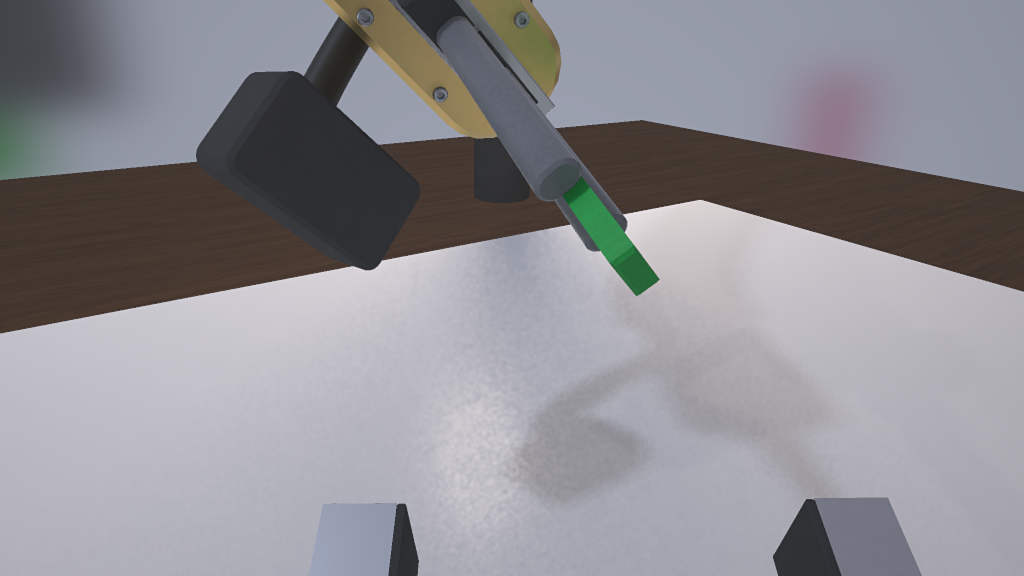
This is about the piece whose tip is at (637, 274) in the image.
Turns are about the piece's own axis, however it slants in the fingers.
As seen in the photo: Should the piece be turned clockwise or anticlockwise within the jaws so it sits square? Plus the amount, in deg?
3° anticlockwise
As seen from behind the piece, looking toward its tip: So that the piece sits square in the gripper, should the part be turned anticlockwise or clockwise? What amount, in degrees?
3° clockwise
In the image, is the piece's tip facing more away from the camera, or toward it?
Toward
